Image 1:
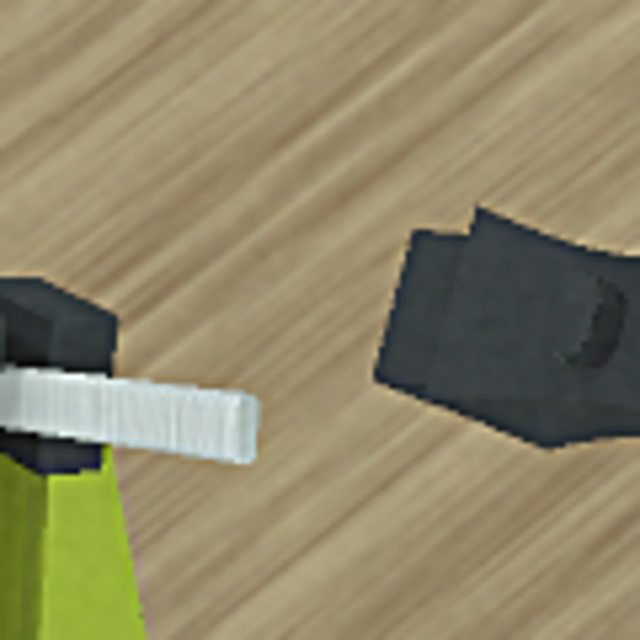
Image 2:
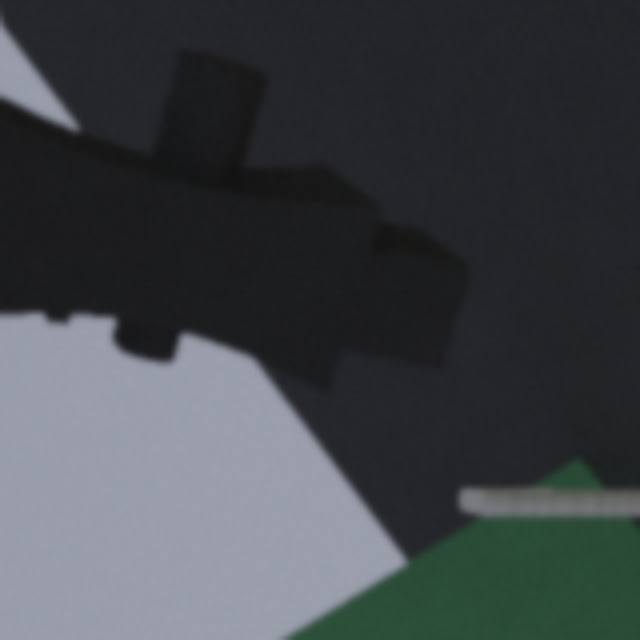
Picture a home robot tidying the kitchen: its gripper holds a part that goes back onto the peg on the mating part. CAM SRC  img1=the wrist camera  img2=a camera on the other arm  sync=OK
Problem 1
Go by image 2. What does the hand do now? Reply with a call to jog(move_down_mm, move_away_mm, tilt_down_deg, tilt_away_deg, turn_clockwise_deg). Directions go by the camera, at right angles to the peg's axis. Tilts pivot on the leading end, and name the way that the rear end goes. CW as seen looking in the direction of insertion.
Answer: jog(15.7, -8.2, 8, 3, -17)
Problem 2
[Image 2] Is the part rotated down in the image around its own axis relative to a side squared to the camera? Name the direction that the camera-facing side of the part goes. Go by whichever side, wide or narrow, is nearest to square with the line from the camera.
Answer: Yes
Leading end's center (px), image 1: (426, 319)
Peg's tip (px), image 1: (247, 429)
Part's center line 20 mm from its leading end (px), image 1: (626, 345)
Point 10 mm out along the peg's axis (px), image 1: (327, 439)
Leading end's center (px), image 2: (432, 299)
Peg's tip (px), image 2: (472, 501)
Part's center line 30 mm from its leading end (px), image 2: (56, 216)
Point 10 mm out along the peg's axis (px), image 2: (345, 500)
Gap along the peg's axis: 0.8 mm
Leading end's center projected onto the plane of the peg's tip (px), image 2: (442, 299)
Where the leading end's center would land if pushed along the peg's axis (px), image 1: (419, 318)
